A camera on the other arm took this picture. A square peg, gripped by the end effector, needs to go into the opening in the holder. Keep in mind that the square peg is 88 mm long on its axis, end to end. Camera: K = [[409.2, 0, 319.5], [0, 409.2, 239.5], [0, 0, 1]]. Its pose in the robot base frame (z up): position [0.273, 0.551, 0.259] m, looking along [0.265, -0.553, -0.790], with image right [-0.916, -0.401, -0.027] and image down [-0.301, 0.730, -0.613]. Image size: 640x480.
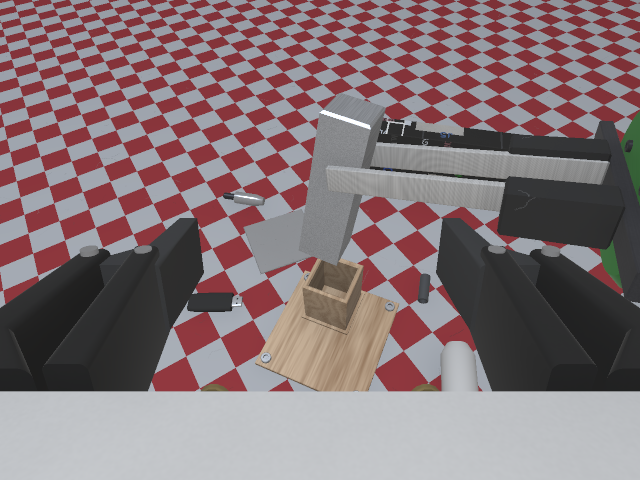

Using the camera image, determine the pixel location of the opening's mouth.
(333, 276)

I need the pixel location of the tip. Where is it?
(324, 246)

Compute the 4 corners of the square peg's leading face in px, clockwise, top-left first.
(315, 230), (347, 242), (334, 265), (301, 251)

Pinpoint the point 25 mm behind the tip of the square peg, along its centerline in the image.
(331, 215)

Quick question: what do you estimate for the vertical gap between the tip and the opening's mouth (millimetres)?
23

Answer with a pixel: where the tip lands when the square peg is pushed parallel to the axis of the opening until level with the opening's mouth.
(325, 268)

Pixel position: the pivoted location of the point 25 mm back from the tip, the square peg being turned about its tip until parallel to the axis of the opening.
(323, 219)

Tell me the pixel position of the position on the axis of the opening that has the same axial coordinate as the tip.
(333, 254)

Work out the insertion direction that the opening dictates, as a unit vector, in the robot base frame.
[0.00, 0.00, -1.00]

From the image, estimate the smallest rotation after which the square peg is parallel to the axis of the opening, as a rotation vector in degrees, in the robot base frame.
[-11, 6, 0]

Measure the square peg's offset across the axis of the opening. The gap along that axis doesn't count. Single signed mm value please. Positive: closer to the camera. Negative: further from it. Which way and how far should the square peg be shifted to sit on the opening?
6

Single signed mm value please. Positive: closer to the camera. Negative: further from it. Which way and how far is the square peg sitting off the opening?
-6

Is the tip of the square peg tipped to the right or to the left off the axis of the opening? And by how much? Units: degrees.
10° left

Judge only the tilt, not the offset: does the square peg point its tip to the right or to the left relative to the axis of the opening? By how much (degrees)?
10° left

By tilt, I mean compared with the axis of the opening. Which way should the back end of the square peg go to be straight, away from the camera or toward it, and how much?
Toward the camera, 8 degrees.

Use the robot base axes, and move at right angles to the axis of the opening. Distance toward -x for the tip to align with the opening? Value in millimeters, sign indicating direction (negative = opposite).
7

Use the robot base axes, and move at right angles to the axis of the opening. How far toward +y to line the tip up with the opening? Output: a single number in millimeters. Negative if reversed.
3

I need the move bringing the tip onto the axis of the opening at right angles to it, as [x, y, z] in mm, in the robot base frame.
[-7.0, 3.4, 0.0]
